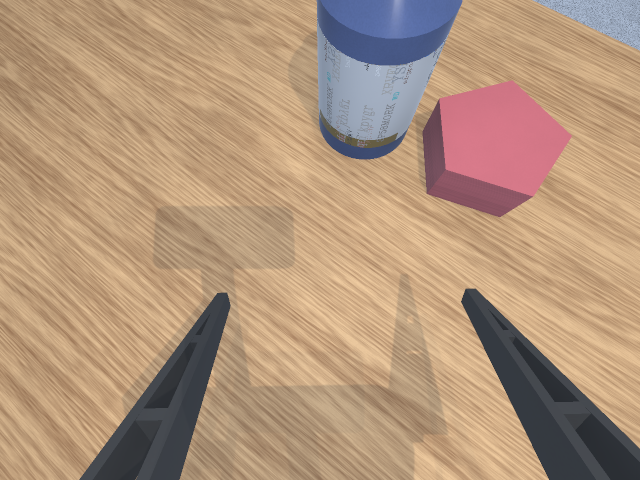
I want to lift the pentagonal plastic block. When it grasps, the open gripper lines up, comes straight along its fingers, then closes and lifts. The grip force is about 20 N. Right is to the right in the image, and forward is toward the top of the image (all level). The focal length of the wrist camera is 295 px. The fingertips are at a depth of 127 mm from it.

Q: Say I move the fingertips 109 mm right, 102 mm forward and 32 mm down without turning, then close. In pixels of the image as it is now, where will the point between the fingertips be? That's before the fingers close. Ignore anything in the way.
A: [510, 137]

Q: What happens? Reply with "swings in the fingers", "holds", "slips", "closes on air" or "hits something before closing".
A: holds

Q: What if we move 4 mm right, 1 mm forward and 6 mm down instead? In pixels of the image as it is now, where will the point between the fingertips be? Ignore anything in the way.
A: [352, 296]

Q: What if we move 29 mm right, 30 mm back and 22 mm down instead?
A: [404, 365]

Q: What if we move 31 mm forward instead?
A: [344, 230]

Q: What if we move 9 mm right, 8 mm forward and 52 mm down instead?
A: [353, 291]

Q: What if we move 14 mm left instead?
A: [312, 297]

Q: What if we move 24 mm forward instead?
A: [344, 242]

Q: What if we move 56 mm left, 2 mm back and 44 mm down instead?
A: [243, 308]

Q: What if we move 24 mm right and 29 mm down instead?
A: [387, 302]
